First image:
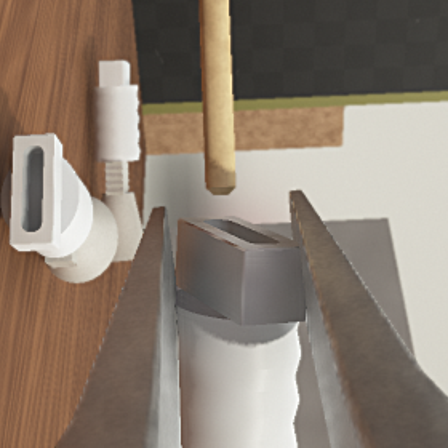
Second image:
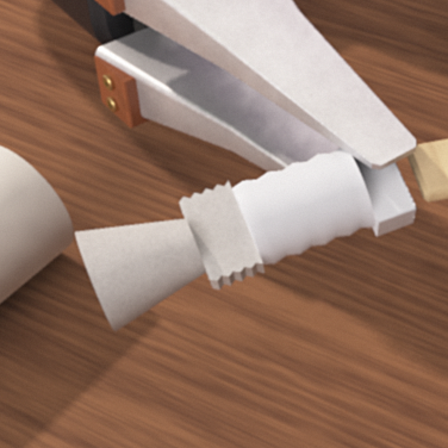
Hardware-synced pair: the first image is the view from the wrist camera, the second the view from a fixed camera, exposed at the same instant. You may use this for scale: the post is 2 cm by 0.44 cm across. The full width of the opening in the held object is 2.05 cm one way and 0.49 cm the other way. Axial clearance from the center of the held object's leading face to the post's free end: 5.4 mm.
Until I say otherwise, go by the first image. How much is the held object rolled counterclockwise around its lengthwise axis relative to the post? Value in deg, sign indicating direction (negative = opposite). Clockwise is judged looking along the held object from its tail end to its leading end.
-23.9
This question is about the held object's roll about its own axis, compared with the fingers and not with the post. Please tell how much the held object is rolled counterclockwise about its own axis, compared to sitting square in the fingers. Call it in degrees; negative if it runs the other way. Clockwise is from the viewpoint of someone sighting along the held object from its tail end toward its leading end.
-22.7
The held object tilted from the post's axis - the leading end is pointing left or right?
right
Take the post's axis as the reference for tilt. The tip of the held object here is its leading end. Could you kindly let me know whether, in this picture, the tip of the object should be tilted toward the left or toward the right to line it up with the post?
The tip should be tilted toward the left.
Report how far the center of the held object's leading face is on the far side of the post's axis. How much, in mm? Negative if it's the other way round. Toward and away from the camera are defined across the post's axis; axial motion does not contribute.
0.7
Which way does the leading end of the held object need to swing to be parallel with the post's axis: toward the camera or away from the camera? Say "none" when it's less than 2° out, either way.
away
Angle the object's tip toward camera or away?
away
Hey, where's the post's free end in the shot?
[221, 195]
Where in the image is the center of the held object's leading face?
[239, 231]
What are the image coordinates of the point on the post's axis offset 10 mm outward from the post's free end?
[224, 263]
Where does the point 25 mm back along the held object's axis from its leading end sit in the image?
[231, 401]
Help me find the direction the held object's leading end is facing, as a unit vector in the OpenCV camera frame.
[0.05, -1.00, 0.06]
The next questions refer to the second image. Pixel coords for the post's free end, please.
[415, 174]
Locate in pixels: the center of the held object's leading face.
[395, 172]
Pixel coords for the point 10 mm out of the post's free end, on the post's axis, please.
[377, 181]
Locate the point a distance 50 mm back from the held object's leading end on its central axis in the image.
[210, 240]
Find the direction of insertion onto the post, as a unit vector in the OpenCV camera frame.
[0.96, -0.20, 0.19]
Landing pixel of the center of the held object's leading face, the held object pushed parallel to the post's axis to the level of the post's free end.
[415, 168]
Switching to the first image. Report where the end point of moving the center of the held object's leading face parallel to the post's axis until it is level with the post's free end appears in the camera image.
[238, 194]
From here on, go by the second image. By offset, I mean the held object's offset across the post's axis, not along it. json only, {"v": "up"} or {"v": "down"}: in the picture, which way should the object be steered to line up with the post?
{"v": "down"}
